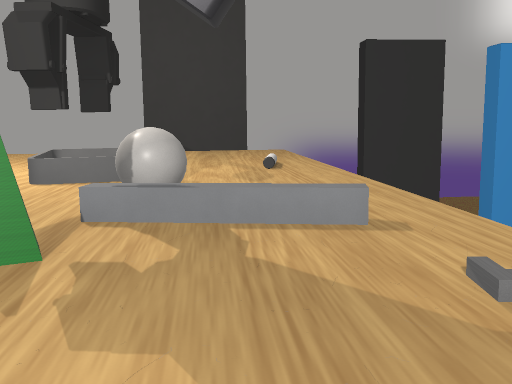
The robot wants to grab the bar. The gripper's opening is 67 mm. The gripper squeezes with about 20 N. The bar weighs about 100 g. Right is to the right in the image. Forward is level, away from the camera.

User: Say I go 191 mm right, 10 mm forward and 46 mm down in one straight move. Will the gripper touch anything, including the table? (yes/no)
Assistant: no
